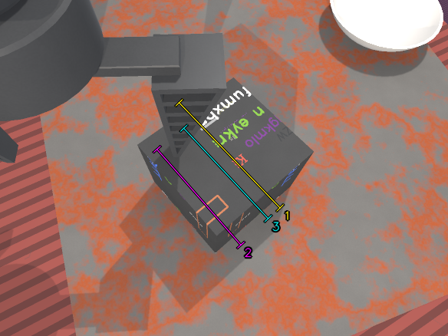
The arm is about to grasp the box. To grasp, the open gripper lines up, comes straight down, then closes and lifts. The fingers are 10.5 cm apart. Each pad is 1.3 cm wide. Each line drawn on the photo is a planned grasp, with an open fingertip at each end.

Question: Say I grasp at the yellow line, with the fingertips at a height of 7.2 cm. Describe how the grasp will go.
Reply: The fingers miss it, and close on air.
